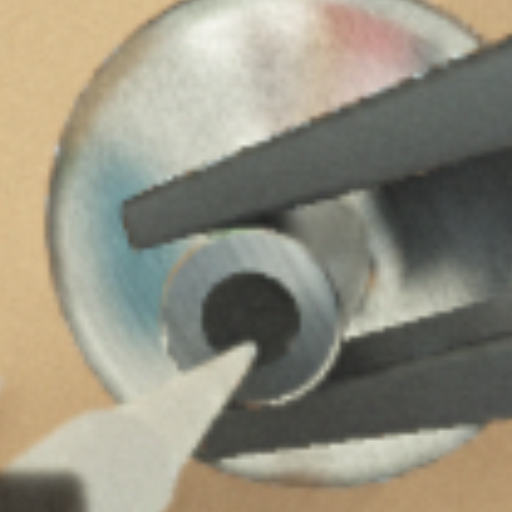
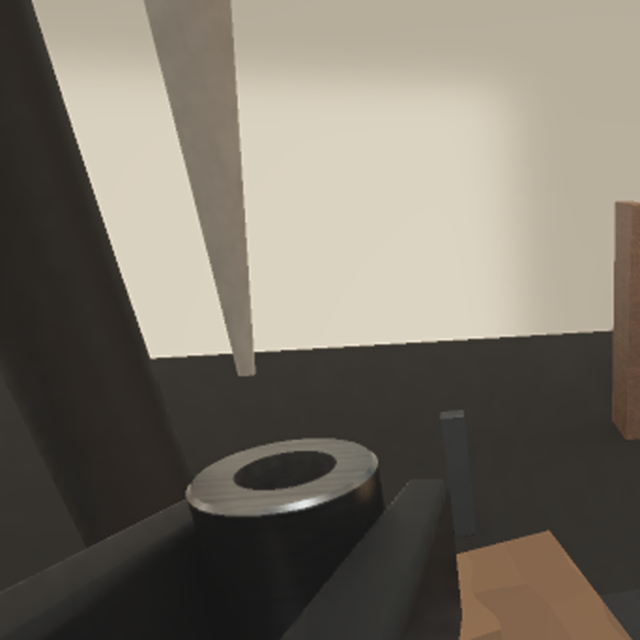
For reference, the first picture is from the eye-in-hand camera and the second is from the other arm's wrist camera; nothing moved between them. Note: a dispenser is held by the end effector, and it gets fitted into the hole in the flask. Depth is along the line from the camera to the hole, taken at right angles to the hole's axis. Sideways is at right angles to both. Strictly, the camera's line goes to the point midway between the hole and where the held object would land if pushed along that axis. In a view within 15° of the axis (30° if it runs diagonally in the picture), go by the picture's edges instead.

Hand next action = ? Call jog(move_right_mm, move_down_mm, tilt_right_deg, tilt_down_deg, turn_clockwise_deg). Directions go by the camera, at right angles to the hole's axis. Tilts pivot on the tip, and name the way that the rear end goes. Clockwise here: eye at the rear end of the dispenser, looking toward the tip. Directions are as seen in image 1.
jog(-1.0, -0.9, 5, 0, 0)
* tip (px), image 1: (248, 351)
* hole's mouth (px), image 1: (250, 319)
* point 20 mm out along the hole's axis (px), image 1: (209, 372)
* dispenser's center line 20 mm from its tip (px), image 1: (174, 416)
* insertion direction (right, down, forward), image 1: [-0.06, -0.22, 0.97]
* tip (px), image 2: (246, 374)
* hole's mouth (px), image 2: (286, 469)
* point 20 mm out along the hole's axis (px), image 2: (231, 219)
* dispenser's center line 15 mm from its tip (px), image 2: (213, 166)
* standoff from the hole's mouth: 8.6 mm
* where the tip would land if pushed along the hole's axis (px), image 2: (269, 472)
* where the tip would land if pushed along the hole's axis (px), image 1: (263, 329)

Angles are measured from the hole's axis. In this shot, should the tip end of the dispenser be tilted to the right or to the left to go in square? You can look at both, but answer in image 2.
It should be tilted to the right.

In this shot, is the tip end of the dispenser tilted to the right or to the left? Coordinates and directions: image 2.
It's tilted to the left.
